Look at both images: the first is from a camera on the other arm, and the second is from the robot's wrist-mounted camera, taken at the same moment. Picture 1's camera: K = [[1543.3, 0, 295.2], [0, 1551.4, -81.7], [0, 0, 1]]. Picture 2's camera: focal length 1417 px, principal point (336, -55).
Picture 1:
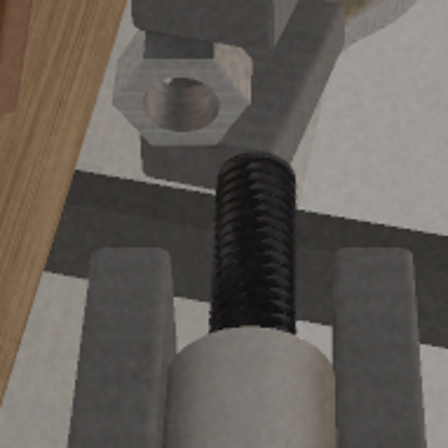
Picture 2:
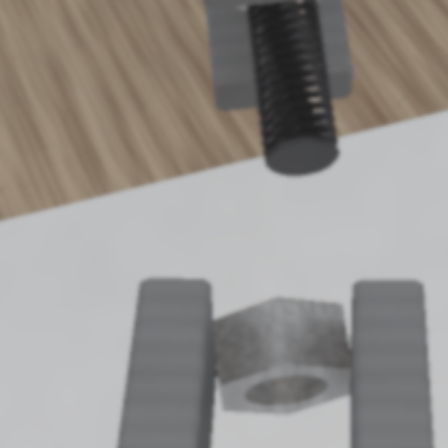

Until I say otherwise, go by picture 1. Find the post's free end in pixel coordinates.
(256, 176)
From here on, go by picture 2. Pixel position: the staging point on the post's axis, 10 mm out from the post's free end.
(314, 251)
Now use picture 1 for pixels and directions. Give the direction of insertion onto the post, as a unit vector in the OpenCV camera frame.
[0.00, 0.63, -0.78]
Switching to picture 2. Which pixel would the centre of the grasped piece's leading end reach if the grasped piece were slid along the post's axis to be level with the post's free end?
(264, 201)
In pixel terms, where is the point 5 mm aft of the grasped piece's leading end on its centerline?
(284, 372)
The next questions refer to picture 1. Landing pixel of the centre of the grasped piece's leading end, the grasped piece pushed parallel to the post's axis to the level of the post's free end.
(173, 204)
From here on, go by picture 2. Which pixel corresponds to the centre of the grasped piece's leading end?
(278, 324)
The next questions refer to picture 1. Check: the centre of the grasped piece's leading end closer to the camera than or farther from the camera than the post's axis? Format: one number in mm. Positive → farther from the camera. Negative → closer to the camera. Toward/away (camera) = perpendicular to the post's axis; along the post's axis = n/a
5
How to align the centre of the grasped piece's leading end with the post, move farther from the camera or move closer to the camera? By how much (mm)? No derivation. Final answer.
5 mm closer
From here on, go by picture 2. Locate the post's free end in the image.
(302, 159)
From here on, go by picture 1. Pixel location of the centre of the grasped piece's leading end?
(181, 105)
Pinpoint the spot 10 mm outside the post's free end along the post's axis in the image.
(258, 102)
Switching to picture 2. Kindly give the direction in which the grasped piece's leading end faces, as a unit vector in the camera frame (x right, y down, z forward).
[-0.13, -0.80, 0.58]
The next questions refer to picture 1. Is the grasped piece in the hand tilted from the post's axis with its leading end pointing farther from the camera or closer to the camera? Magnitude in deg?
0°
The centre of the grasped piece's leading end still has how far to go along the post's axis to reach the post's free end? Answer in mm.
14 mm
